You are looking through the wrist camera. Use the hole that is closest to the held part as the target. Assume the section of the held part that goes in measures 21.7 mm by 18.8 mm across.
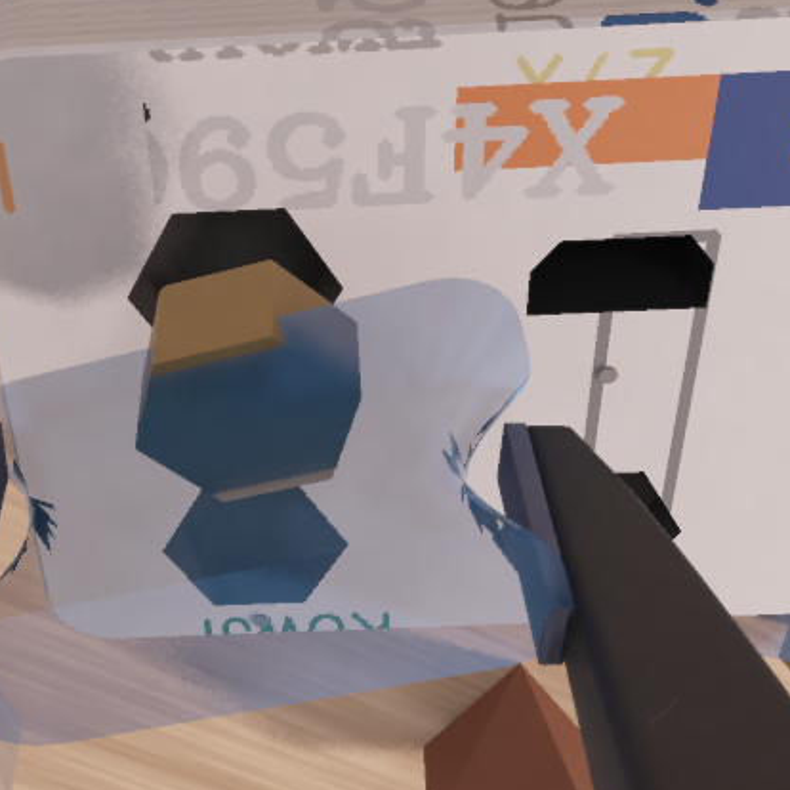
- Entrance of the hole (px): [234, 293]
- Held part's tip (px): [248, 342]
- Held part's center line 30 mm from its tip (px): [242, 587]
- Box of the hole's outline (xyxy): [132, 208, 337, 370]
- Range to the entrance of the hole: 14.4 cm
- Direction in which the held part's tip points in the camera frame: [0.01, -0.72, 0.69]
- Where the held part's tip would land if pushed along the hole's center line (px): [248, 282]
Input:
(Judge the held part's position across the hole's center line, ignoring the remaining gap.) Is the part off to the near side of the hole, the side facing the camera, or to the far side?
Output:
near
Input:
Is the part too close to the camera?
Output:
Yes.
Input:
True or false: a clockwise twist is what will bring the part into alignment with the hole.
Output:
True
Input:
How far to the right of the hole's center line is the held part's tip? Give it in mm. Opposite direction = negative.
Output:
1.4
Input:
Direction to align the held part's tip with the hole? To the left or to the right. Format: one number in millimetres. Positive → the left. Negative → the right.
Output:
1.4
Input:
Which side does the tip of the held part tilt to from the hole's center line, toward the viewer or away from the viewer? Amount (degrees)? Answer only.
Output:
Toward, 6.0°
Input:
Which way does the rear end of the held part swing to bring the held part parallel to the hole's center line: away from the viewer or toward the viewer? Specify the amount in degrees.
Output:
Toward, 6.0°
